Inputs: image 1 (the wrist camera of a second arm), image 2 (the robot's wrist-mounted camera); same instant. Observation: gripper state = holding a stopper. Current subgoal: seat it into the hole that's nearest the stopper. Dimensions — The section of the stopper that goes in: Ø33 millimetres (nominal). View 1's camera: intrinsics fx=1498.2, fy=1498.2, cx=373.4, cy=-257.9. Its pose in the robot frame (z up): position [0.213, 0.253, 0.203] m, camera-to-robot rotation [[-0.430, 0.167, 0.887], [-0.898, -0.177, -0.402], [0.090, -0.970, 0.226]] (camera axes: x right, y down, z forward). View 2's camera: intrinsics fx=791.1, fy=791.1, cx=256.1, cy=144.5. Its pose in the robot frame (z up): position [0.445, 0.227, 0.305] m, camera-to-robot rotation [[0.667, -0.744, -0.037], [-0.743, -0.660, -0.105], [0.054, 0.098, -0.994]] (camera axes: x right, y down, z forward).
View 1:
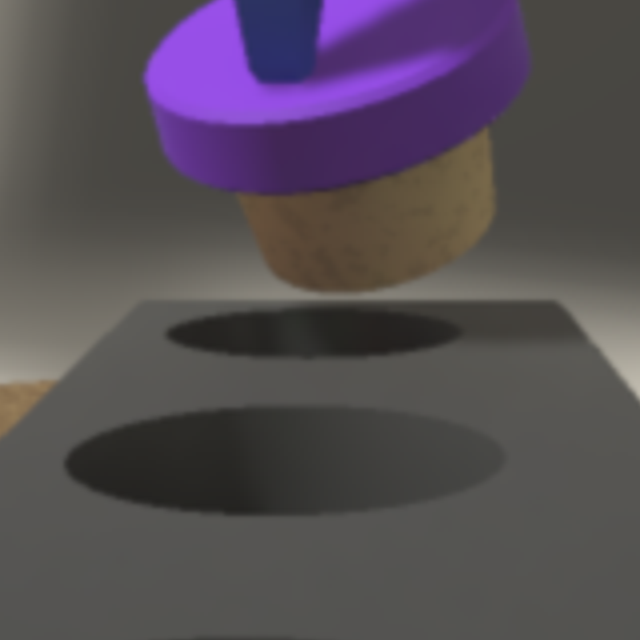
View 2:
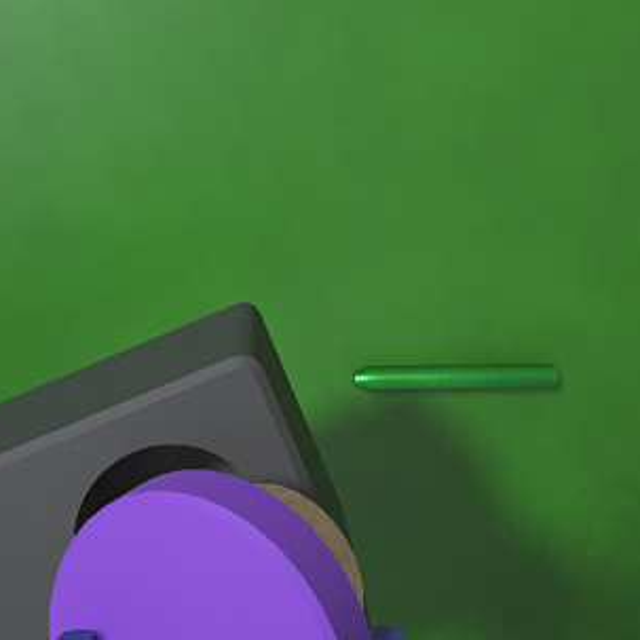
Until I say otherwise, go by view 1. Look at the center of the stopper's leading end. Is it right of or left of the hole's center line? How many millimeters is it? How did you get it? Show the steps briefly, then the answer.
Leading end at (378, 223), hole at (314, 331)
Gap along the axis ≈ 10.3 mm
Pushed straight in, it lands at (378, 309)
Its miss has a component of 63.8 px right
Scale that way ≈ 8.38 px/mm
Offset = 63.8 / 8.38 = 7.6 mm
Answer: 7.6 mm right
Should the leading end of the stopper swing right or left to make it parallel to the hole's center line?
left
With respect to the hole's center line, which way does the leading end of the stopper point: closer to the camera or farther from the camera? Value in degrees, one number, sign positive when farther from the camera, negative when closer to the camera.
+24
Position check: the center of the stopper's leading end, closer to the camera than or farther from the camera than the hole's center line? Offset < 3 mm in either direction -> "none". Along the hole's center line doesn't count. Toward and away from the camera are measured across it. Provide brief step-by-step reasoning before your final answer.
View 1: leading end at (378, 223), hole at (314, 331)
View 2: leading end at (275, 578), hole at (171, 541)
Let g be the gap along the axis, d the offset away from view 1's camera, and s the offset to the right in view 1
s ≈ 7.6 mm
In view 1 it looks 12.6 mm out along the axis: 0.99 g + 0.16 d = 12.6
In view 2 it looks 17.3 mm across the axis (right is positive): 0.82 d + 0.57 s = 17.3
Solving: g = 10.2 mm, d = 15.8 mm
Answer: farther
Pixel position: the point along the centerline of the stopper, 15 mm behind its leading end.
(352, 115)
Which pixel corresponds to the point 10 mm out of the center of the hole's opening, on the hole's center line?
(315, 239)
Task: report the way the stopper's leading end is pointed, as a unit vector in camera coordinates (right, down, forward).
[0.22, 0.95, 0.21]
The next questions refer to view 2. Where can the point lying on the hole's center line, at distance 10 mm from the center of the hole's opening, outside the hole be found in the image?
(165, 574)
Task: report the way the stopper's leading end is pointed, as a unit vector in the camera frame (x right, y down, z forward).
[0.45, 0.03, 0.89]
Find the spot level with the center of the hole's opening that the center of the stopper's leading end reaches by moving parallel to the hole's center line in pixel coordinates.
(273, 544)
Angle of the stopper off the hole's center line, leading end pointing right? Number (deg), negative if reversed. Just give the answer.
+27
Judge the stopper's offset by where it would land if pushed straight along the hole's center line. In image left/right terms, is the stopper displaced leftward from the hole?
No
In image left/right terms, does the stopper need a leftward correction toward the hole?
Yes
